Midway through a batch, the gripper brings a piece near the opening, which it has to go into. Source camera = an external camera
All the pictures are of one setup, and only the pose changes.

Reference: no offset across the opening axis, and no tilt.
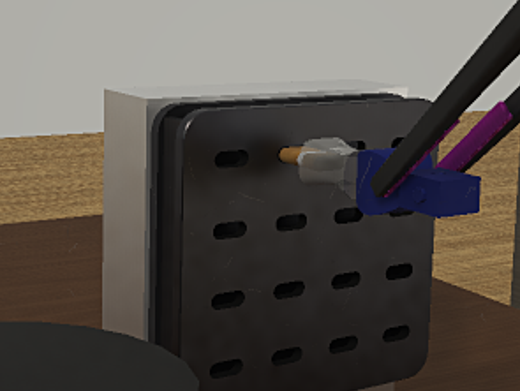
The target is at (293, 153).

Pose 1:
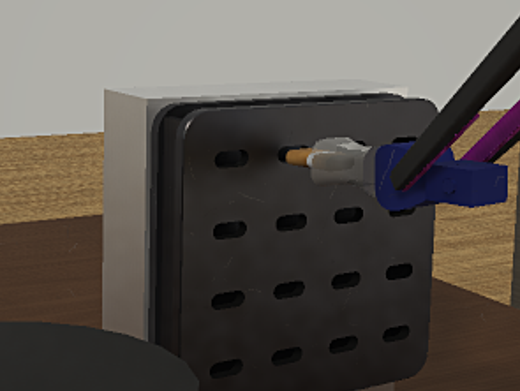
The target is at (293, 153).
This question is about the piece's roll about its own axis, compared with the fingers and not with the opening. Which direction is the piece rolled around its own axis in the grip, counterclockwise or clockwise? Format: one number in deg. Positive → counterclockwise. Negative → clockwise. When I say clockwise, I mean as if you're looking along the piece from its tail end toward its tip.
0
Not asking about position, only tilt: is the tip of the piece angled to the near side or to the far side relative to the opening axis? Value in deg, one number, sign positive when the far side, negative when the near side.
-5
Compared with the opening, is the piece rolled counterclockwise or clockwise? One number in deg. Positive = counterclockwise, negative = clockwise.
0
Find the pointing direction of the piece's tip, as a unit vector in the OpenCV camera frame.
[-0.65, -0.09, 0.76]

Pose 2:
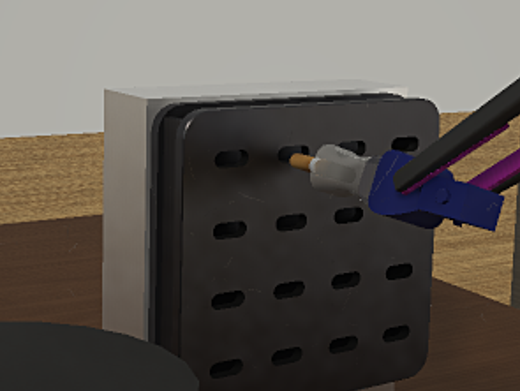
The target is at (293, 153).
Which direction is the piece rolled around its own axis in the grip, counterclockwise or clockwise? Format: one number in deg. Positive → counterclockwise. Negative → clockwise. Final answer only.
3
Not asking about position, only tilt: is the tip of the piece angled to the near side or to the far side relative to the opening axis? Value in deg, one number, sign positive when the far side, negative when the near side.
-2
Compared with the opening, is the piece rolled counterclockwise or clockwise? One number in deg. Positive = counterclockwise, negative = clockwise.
-19
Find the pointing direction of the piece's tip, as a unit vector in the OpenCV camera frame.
[-0.60, -0.13, 0.79]

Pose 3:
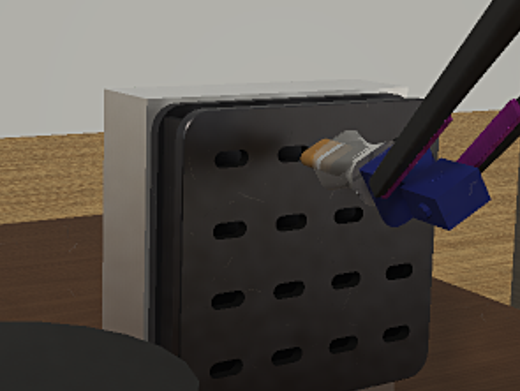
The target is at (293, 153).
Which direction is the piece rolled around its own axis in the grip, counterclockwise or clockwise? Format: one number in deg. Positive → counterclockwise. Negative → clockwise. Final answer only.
30
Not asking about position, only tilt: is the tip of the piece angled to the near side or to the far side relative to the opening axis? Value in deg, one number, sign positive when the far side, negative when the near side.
7
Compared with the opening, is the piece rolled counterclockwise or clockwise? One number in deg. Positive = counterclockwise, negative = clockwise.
30
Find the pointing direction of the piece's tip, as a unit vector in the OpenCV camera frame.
[-0.47, -0.14, 0.87]

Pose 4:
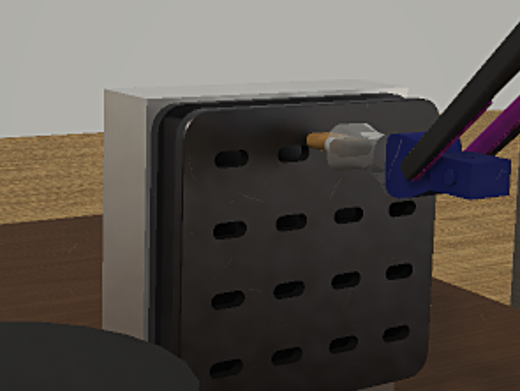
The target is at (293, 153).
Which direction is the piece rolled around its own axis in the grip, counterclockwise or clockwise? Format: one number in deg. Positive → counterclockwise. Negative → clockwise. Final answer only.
0
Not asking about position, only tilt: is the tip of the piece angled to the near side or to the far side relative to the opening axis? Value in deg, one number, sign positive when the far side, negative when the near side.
0
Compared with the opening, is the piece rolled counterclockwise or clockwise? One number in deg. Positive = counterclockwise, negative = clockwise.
0
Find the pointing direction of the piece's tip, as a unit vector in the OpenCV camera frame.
[-0.57, -0.14, 0.81]

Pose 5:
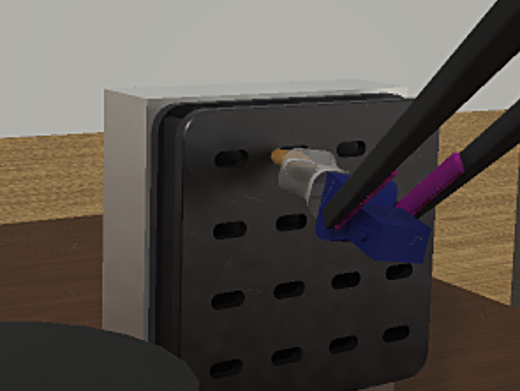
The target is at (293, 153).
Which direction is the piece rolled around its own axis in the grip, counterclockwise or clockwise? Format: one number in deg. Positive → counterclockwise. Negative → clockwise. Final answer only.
-7
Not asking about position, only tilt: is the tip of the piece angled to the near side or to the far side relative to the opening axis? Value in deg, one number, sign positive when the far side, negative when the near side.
9
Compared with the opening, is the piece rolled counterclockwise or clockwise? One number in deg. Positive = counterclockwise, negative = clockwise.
-7
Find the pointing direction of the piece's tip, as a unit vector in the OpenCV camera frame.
[-0.39, -0.28, 0.88]

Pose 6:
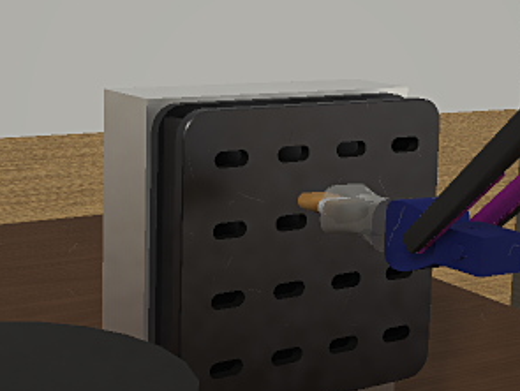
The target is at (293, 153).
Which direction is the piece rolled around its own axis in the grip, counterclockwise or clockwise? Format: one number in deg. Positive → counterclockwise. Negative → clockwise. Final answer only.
-2
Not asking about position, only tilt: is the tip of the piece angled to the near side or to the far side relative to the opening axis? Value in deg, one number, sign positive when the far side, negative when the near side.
-1
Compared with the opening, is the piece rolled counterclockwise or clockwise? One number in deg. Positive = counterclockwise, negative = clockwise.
-2
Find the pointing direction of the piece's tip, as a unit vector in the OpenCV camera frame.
[-0.59, -0.13, 0.80]

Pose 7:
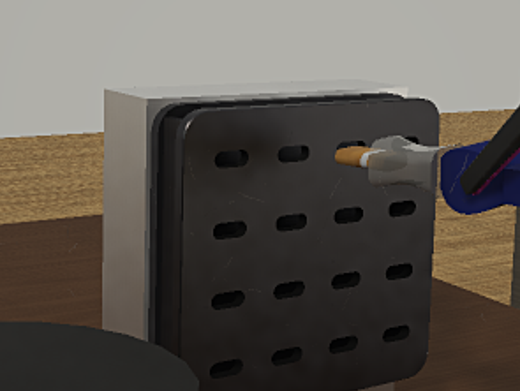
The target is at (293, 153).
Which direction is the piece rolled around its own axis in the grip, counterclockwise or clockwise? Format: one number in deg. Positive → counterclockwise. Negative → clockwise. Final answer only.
0
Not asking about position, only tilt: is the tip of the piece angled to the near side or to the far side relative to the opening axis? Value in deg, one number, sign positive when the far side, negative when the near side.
-12
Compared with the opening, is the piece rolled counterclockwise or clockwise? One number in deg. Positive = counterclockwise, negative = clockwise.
3
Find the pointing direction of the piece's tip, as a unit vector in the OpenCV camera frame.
[-0.74, -0.11, 0.67]
